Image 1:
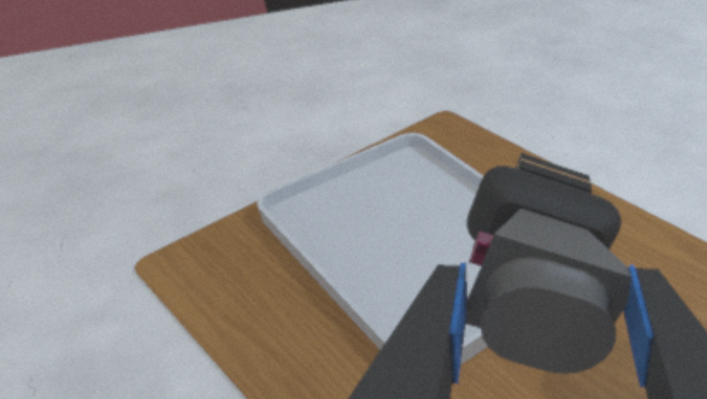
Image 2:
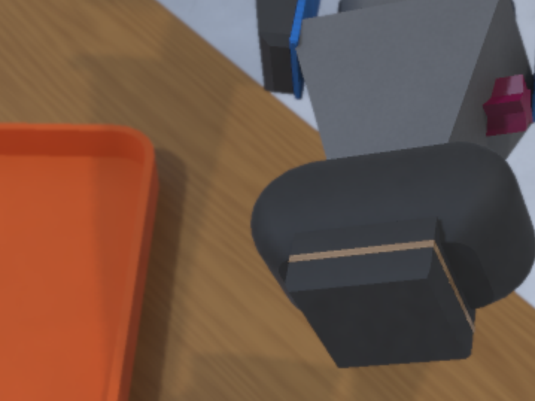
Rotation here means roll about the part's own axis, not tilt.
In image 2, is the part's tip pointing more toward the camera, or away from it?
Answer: toward

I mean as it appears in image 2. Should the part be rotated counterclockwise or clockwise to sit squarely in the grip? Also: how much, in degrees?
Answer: 19° clockwise

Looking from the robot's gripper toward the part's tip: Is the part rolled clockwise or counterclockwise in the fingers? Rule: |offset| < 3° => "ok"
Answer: clockwise

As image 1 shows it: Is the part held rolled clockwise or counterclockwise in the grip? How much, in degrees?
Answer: 19° clockwise

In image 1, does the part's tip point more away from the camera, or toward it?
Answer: away
